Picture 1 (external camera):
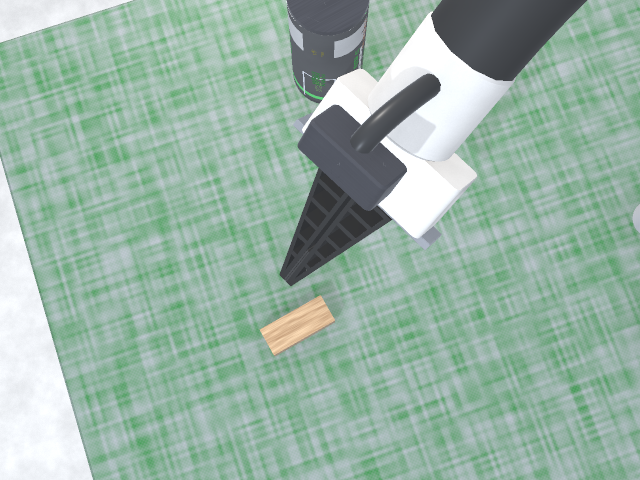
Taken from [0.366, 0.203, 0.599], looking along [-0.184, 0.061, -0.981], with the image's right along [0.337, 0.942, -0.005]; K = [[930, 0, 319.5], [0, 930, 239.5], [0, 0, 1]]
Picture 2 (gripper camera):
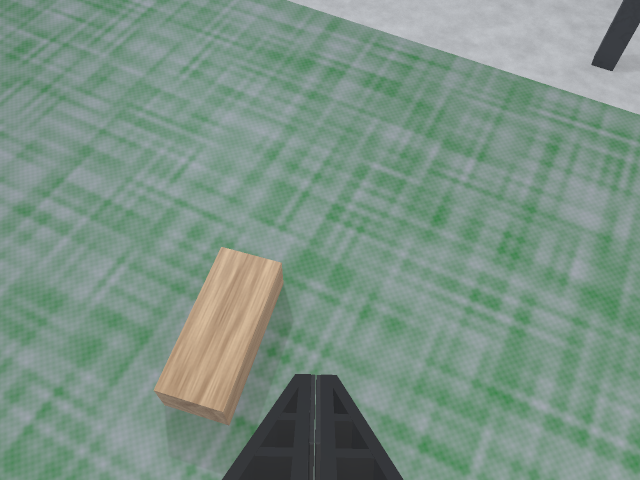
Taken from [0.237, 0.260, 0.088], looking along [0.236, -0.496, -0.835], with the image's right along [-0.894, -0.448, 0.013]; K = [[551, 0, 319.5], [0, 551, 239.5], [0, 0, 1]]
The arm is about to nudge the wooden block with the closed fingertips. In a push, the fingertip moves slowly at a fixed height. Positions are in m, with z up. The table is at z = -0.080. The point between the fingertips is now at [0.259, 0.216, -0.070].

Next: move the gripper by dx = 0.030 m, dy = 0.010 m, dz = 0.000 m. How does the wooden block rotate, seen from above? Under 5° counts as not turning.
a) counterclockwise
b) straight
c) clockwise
c

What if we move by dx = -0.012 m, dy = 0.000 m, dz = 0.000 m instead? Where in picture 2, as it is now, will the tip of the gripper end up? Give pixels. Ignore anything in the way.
[354, 417]
